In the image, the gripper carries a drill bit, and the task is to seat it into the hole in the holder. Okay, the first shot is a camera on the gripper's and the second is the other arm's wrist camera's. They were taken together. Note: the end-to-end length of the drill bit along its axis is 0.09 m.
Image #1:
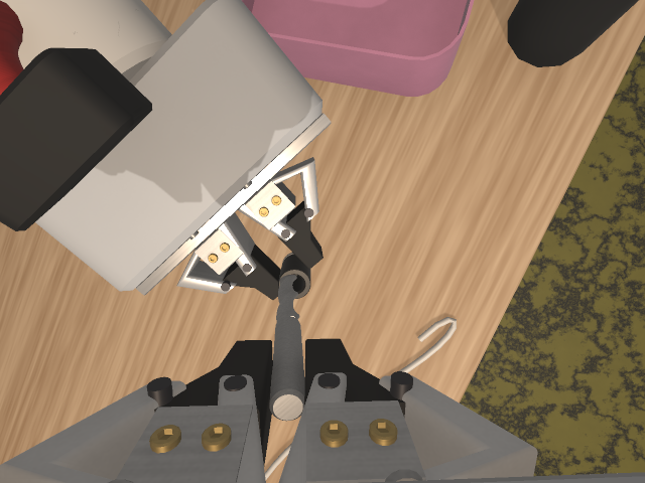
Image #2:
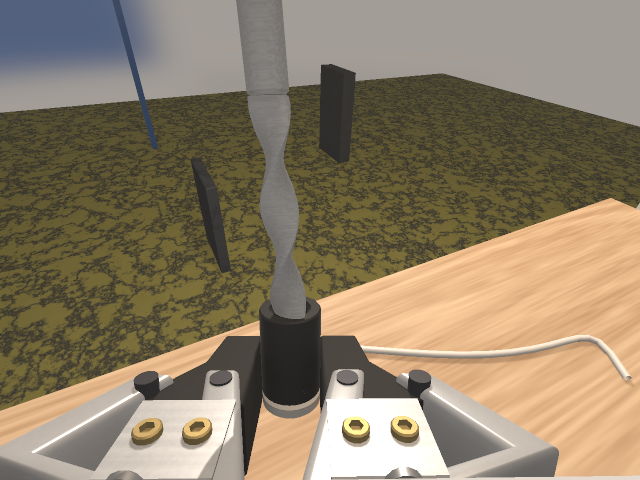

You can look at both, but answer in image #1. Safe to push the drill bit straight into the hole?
No. Tilt the drill bit's back end 3° to the left and 3° away from the viewer, pivoting on its leading end. Shift the drill bit 3.4 mm to the right and 2.7 mm away from the viewer. Then slide it straight in.
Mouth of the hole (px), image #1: x=294, y=284
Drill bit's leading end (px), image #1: x=288, y=278
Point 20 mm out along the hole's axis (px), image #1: x=292, y=302
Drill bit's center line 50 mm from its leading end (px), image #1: x=288, y=327
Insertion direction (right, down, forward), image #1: [-0.04, -0.28, 0.96]
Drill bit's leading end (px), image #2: x=289, y=314
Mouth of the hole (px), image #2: x=290, y=307
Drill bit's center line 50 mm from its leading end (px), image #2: x=268, y=93
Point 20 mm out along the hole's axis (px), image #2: x=288, y=232
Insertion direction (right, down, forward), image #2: [-0.01, 0.96, 0.28]
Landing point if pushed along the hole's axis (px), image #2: x=289, y=315
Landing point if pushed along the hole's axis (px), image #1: x=288, y=278
